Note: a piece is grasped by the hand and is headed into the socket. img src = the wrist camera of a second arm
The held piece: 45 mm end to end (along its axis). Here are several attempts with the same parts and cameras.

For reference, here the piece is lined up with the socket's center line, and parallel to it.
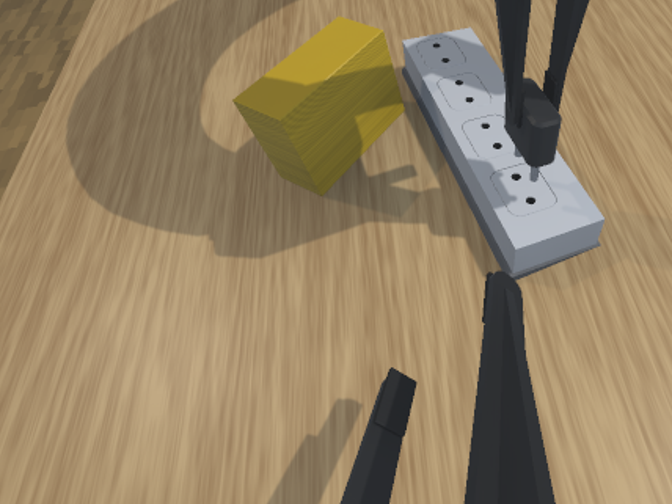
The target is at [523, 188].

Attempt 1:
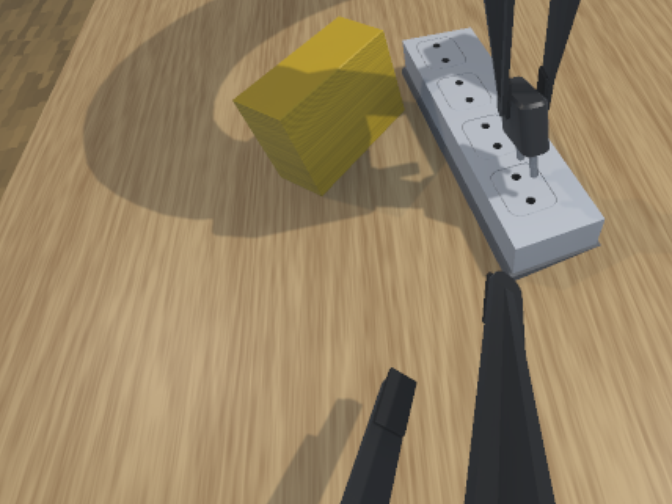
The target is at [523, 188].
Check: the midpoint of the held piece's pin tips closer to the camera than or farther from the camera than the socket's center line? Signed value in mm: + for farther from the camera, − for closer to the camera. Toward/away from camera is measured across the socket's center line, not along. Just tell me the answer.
2.9

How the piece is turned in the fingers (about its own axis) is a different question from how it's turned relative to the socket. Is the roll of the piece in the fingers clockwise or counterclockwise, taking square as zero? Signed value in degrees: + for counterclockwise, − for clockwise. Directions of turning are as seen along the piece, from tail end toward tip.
5

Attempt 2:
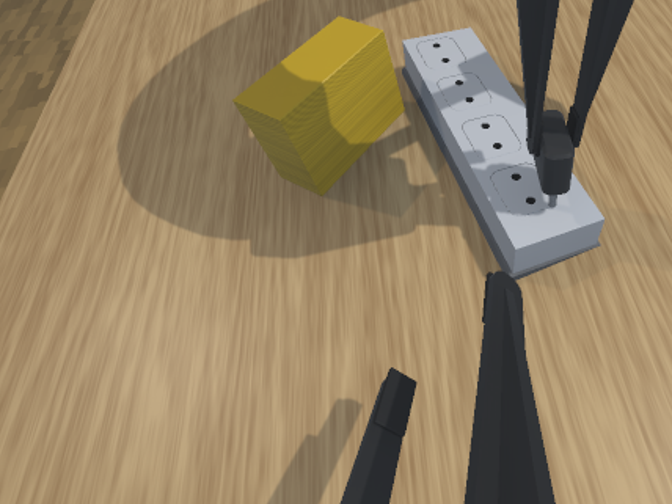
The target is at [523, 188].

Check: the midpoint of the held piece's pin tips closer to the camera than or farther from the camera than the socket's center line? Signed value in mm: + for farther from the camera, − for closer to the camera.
-0.4

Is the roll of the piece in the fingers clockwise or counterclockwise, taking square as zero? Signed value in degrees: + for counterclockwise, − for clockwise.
-7

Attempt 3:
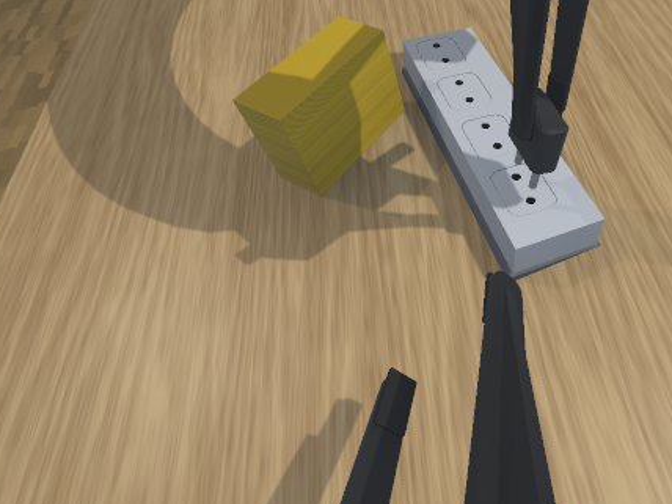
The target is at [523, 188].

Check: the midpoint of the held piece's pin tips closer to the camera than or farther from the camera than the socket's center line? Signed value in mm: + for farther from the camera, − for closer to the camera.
0.0

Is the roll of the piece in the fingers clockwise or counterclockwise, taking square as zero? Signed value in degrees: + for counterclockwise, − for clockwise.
-26

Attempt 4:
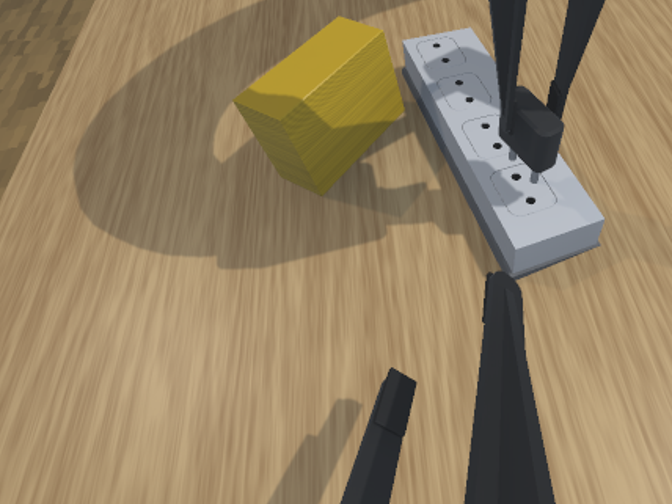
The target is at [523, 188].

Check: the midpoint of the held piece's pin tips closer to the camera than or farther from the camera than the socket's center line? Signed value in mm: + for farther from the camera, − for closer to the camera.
2.4

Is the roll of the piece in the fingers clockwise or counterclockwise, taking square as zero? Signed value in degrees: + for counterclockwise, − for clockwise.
20

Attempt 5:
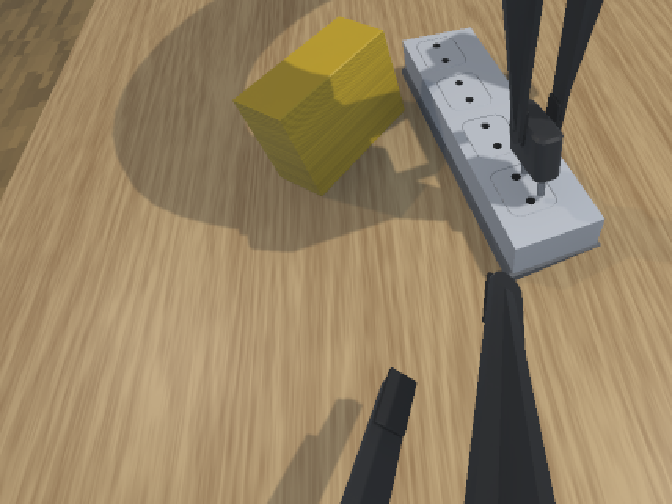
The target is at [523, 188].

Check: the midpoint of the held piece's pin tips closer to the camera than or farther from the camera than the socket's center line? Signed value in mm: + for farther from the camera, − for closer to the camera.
1.9

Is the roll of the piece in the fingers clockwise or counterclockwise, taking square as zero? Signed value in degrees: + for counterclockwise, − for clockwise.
1

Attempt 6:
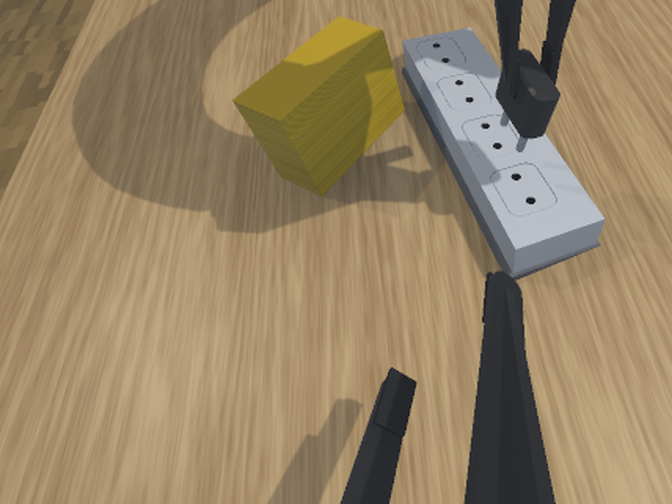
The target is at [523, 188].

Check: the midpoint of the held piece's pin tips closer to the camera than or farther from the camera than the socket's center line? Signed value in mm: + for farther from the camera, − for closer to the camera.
16.2

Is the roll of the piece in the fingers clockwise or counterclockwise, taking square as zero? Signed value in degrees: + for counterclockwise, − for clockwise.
3

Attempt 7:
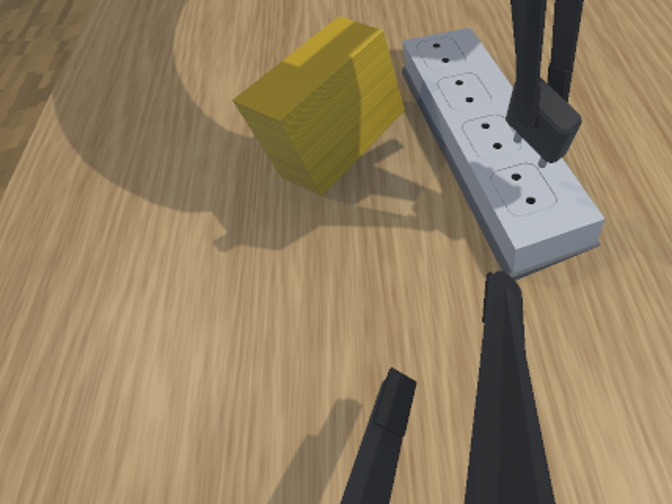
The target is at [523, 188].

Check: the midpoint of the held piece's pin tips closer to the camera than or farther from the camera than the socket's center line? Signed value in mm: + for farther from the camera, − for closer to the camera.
5.2

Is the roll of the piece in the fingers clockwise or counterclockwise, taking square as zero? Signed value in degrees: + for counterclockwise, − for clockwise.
1
